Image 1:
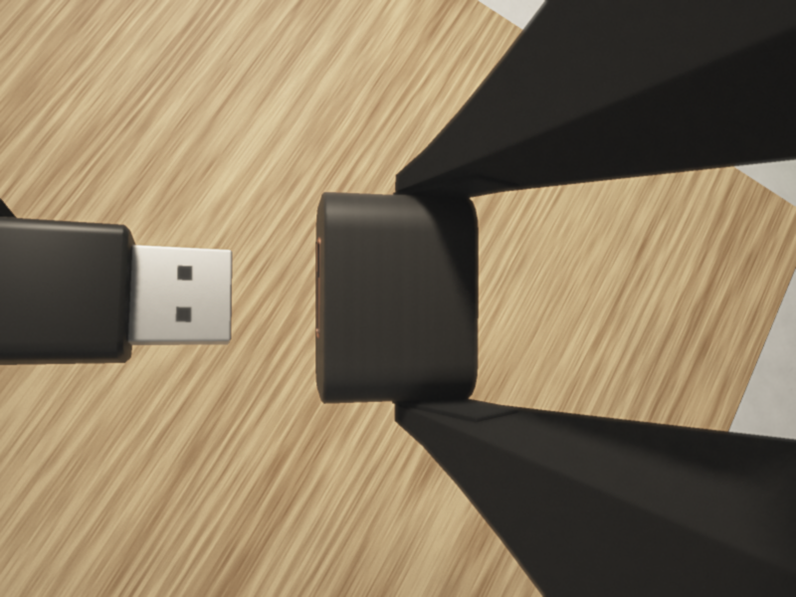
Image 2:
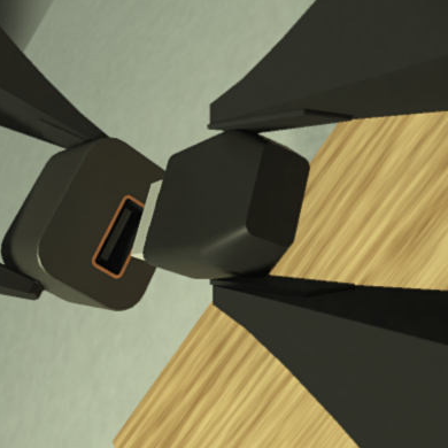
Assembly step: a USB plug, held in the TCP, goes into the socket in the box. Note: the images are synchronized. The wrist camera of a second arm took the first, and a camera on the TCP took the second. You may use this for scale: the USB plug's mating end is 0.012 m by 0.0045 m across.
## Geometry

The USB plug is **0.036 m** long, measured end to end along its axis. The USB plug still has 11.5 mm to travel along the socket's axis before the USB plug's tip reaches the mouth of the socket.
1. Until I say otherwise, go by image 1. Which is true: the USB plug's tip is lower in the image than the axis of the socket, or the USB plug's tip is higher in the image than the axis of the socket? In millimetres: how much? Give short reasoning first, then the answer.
Leading end at (230, 297), socket at (318, 287)
Gap along the axis ≈ 11.5 mm
Pushed straight in, it lands at (318, 298)
Its miss has a component of 10.3 px toward the bottom of the picture
Scale that way ≈ 7.25 px/mm
Offset = 10.3 / 7.25 = 1.4 mm
So: 1.4 mm lower

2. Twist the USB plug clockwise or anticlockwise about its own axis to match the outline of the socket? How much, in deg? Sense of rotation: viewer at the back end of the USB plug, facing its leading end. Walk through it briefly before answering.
Across its leading end, its midline runs from (230, 343) to (231, 254)
Matched to the socket, that would run from (229, 343) to (232, 252)
So it's rolled about 11° anticlockwise
So: 11° clockwise

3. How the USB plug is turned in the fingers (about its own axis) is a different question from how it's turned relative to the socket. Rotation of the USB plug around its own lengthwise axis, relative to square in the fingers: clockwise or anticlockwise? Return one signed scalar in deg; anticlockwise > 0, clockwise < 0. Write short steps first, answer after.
Across its leading end, its midline runs from (230, 343) to (231, 254)
Square in the fingers, that would run from (231, 338) to (230, 260)
So it's rolled about 20° clockwise
So: -20

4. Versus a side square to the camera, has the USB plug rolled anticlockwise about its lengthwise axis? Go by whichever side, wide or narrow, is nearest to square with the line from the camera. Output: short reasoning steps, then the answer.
Across its leading end, its midline runs from (230, 343) to (231, 254)
Square to the camera, that would run from (229, 343) to (232, 252)
So it's rolled about 11° anticlockwise
So: Yes

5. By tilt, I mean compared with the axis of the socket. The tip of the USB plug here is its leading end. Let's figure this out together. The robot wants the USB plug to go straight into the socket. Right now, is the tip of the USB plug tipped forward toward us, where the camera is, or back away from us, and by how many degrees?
Back away from us, 9 degrees.

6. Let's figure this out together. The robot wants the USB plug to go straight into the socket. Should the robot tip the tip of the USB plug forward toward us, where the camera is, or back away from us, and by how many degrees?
Forward toward us, 9 degrees.

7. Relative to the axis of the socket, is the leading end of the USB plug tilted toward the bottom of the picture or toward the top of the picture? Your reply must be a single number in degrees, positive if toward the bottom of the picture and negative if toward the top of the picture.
+1

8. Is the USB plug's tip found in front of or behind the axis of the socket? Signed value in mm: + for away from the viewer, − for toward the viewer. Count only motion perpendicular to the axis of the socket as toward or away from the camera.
-1.4

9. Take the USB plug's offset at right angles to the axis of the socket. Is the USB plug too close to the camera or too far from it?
Too close
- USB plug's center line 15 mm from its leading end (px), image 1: (103, 295)
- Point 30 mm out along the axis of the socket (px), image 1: (82, 286)
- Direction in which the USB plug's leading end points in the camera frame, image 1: [0.94, 0.02, 0.34]
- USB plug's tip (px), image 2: (153, 223)
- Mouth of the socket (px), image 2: (122, 236)
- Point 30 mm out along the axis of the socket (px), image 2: (227, 234)
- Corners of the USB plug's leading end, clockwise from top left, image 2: (151, 182), (176, 192), (156, 264), (129, 255)
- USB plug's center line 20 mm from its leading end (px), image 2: (211, 210)
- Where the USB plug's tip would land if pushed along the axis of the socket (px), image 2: (119, 225)
